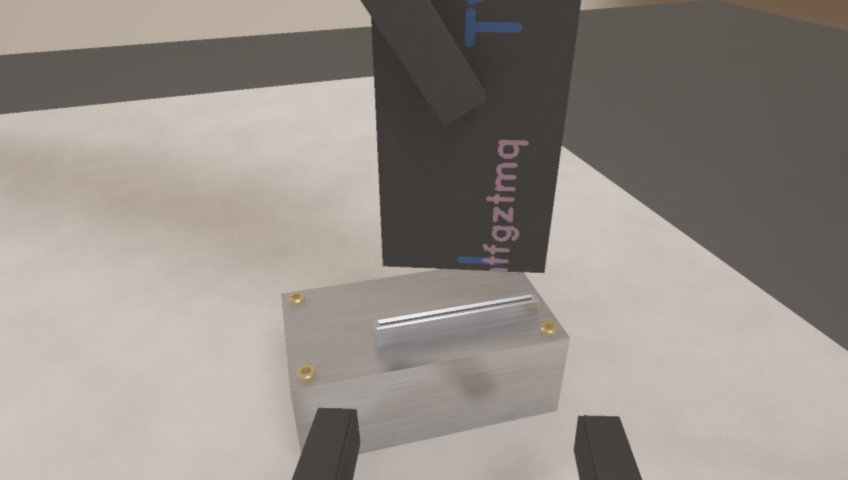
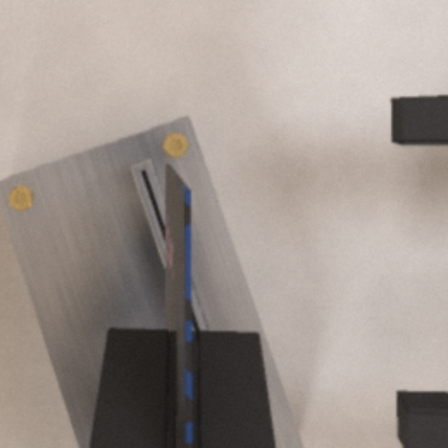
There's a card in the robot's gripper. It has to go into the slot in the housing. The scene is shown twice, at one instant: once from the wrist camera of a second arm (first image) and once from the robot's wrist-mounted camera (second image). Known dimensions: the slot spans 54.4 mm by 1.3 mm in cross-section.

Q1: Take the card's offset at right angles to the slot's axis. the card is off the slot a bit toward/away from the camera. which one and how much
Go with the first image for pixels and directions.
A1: away, 4 mm
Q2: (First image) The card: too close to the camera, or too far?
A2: Too far
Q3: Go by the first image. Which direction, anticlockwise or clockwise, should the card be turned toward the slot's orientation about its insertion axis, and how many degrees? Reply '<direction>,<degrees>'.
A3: anticlockwise,19
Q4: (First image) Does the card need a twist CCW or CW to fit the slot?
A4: It needs a 19° twist CCW.
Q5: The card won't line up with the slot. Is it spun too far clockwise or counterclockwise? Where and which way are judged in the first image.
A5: It's spun 19° too far clockwise.
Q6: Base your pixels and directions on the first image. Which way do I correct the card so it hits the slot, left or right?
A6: left
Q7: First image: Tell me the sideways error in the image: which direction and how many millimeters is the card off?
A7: Right, 1 mm
